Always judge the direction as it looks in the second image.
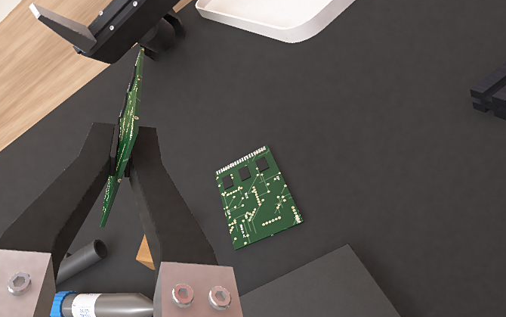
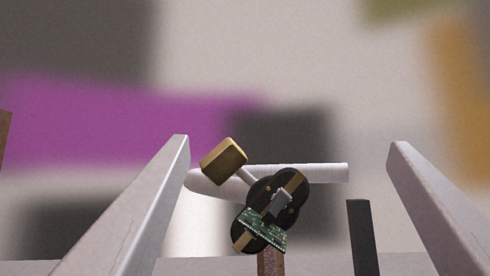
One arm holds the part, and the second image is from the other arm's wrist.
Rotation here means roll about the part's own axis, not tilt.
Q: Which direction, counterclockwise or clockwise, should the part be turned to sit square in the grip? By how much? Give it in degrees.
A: Clockwise, 11.7°

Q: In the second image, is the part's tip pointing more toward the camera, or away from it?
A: Toward
